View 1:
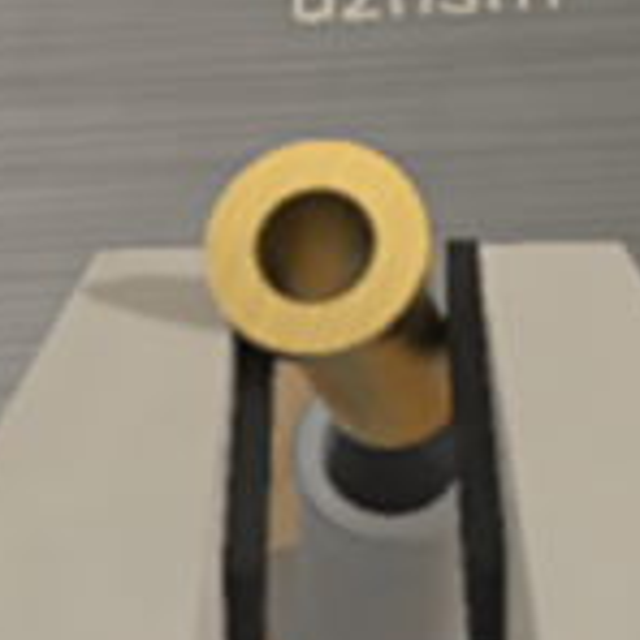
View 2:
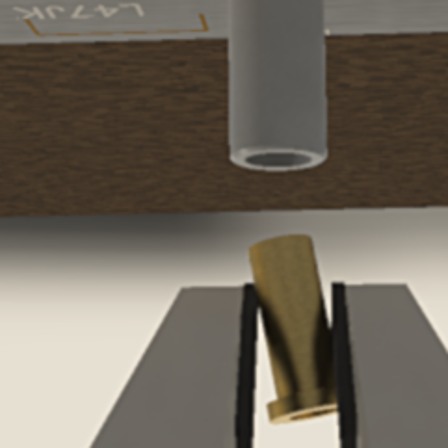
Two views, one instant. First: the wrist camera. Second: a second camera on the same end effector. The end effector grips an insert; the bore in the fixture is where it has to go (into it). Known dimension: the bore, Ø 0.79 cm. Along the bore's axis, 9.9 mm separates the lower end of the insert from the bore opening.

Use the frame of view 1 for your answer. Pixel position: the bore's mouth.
(391, 450)
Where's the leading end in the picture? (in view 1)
(392, 376)
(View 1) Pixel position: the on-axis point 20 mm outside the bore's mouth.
(392, 292)
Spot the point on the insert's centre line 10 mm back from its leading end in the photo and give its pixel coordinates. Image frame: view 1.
(356, 315)
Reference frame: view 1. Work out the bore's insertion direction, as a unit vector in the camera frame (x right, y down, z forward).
[0.00, 0.42, 0.91]
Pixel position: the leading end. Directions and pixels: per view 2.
(279, 245)
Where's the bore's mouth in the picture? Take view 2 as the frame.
(278, 160)
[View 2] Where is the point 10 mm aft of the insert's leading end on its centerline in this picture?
(296, 328)
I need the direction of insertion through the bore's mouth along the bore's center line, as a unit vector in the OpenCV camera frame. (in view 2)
[-0.02, -1.00, 0.08]
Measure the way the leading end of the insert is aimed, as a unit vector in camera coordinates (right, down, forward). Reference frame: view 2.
[-0.20, -0.96, 0.19]
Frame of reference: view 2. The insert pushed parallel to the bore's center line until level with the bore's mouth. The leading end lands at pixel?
(278, 160)
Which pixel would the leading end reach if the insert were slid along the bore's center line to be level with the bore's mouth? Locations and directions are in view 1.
(391, 450)
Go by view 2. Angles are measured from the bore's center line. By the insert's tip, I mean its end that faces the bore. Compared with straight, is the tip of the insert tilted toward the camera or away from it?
The tip is tilted 7° away from the camera.
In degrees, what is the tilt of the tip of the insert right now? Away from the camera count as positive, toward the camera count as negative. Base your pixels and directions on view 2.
+7°
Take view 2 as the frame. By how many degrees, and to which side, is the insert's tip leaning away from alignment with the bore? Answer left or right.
10 degrees, left
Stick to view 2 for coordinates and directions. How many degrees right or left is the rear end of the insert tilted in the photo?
10° right.
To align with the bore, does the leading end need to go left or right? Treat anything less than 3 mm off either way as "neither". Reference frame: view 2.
neither
